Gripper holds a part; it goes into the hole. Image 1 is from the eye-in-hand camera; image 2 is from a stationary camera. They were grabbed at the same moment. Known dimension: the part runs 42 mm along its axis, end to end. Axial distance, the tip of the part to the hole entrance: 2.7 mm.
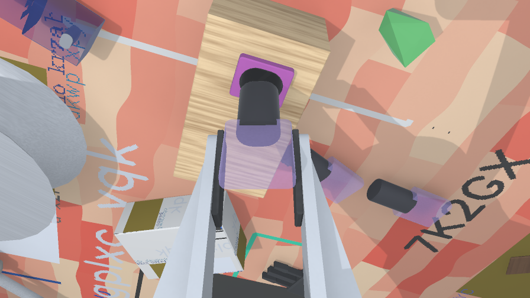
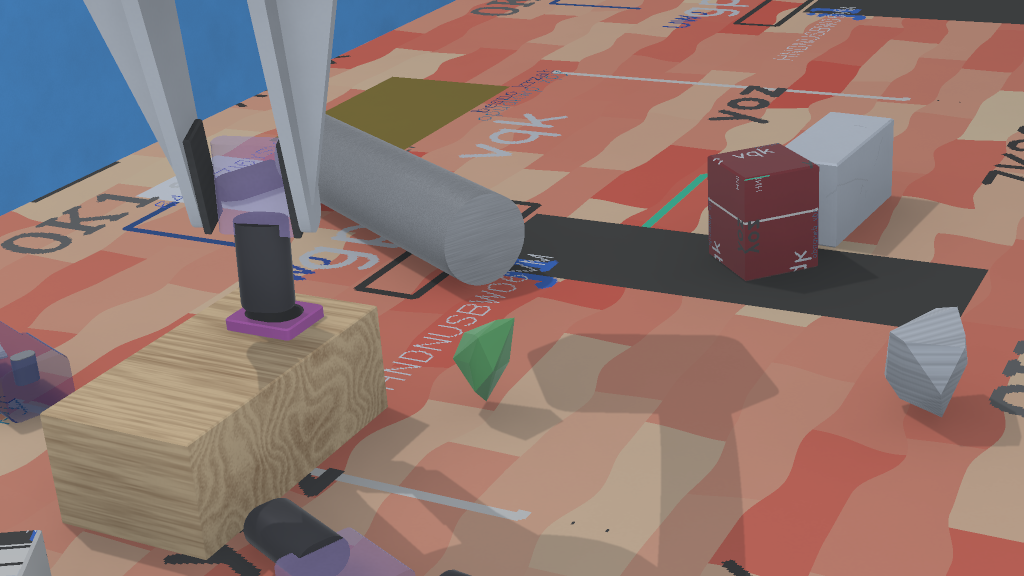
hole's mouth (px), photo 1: (261,84)
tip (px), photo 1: (259,93)
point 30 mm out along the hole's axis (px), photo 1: (255,139)
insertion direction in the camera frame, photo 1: [0.05, -0.65, 0.76]
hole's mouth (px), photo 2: (274,311)
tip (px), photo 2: (268,304)
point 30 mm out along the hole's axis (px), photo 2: (258,198)
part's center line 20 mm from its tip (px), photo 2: (261,229)
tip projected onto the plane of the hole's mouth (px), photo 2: (269,314)
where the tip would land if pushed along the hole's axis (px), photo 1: (259,88)
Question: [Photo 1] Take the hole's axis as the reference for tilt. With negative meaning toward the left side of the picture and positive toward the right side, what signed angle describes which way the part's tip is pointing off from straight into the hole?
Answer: -3°
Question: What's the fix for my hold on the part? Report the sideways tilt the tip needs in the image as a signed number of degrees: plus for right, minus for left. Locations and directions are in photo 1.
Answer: 3°
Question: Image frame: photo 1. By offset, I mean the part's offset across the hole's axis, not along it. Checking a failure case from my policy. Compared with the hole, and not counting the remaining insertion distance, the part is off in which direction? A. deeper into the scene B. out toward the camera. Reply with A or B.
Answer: A
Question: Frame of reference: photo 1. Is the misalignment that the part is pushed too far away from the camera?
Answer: Yes
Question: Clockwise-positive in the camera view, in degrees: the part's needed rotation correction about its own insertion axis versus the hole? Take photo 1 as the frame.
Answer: 18°
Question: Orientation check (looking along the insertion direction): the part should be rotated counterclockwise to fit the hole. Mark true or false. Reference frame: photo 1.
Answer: False
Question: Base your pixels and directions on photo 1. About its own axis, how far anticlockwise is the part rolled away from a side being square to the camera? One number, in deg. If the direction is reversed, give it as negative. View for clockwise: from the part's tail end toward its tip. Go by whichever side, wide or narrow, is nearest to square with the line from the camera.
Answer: 2
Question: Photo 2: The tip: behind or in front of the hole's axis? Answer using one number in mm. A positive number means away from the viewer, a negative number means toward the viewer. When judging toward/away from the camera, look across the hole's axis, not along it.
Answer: -1.5
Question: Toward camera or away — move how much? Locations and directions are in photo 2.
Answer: 1.5 mm away from the camera.
